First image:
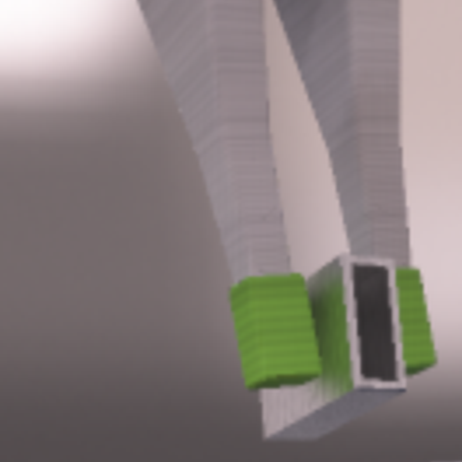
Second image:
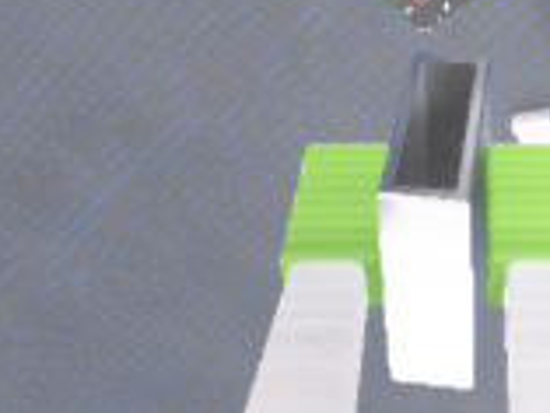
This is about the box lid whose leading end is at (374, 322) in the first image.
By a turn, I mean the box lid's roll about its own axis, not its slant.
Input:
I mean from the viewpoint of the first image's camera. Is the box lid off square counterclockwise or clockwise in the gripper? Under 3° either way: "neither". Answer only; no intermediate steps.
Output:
Clockwise
